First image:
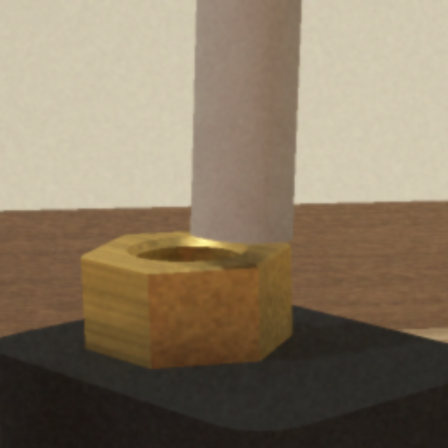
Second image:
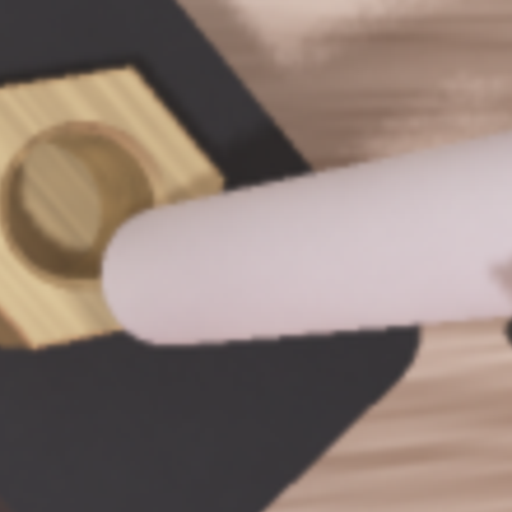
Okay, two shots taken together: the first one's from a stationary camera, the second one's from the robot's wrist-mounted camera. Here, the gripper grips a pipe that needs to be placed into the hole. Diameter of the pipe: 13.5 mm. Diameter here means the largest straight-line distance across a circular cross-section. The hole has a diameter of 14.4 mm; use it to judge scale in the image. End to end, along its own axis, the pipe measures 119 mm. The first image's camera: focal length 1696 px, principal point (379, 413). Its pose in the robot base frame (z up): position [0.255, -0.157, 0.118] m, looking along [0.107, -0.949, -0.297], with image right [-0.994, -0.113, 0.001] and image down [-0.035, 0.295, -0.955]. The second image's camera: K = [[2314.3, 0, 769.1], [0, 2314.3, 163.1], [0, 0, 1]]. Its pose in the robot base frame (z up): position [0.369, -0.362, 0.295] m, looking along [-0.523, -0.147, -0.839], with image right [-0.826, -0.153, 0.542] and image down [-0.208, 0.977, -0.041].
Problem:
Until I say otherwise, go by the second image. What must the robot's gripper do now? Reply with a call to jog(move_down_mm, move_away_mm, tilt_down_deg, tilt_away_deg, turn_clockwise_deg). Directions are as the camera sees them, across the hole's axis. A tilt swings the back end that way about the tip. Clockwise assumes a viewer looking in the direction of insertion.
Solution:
jog(-7.1, -7.1, 3, -3, 0)
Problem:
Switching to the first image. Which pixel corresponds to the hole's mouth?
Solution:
(187, 248)
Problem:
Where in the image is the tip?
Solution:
(241, 235)
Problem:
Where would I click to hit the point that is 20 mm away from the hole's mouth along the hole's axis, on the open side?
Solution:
(182, 100)
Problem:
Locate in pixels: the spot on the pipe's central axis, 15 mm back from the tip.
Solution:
(245, 121)
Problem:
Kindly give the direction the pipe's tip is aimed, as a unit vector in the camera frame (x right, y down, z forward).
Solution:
[-0.05, 0.97, 0.24]
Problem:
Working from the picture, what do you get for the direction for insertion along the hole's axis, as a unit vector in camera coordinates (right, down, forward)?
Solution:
[0.00, 0.95, 0.30]
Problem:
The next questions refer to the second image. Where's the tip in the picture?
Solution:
(169, 276)
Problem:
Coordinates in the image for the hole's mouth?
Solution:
(84, 206)
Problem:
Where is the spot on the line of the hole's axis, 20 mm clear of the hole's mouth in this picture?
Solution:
(150, 200)
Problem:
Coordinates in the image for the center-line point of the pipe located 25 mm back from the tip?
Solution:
(276, 259)
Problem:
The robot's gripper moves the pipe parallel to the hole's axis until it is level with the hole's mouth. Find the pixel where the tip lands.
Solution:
(159, 276)
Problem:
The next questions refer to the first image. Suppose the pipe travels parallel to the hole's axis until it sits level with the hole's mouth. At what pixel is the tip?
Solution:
(242, 258)
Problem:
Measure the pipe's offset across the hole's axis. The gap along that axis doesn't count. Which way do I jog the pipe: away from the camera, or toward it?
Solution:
away
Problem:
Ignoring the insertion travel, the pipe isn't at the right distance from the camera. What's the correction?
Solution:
Move it farther from the camera.
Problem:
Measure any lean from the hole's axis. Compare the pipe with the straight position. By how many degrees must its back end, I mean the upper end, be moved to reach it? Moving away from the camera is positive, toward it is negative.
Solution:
-3°
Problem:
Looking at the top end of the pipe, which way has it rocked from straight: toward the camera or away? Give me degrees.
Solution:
Away from the camera, 3°
